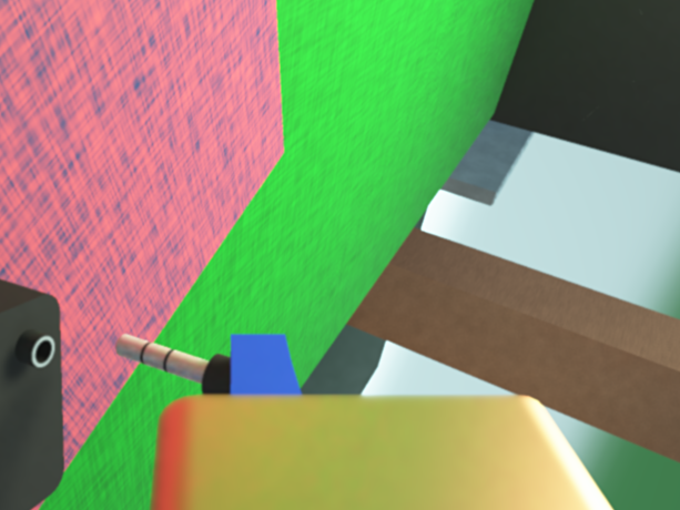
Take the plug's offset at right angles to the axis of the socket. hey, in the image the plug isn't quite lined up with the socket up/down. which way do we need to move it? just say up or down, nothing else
down
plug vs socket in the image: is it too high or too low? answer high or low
high
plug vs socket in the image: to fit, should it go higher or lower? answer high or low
low
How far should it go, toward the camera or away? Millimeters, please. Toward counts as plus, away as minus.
+15 mm
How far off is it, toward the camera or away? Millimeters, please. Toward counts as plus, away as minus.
-15 mm
